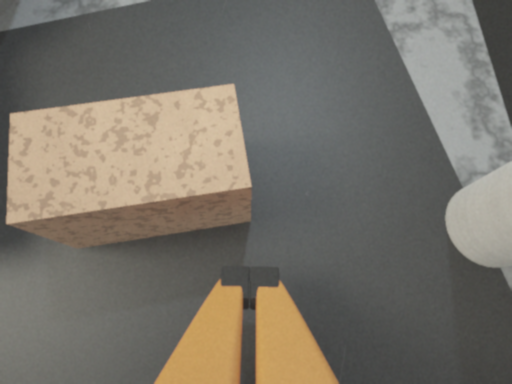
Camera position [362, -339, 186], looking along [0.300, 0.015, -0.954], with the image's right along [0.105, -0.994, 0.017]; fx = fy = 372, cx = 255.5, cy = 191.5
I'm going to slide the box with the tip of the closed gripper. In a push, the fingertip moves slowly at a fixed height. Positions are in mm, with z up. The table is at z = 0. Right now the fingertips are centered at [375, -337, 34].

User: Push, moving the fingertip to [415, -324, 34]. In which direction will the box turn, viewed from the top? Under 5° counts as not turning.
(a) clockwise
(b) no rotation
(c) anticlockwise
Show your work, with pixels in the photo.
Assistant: The push goes from [250, 272] to [230, 176].
In the photo, it goes mostly up.
The center of mass is at [147, 174]. Projected to the push's height, it's at [143, 170].
The push's line passes right of the center of mass.
Pushing up, right of the center of mass, turns it counterclockwise.
Answer: c

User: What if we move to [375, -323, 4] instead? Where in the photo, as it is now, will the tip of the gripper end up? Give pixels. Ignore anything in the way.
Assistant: [221, 275]
